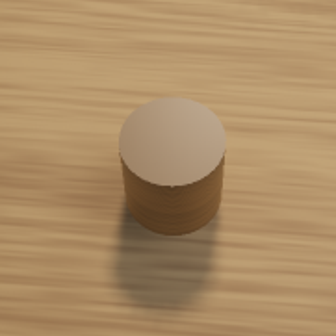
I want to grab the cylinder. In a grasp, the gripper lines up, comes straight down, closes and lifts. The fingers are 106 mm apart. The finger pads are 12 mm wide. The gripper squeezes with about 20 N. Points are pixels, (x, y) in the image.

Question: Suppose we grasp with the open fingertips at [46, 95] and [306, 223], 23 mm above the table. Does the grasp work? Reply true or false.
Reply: true
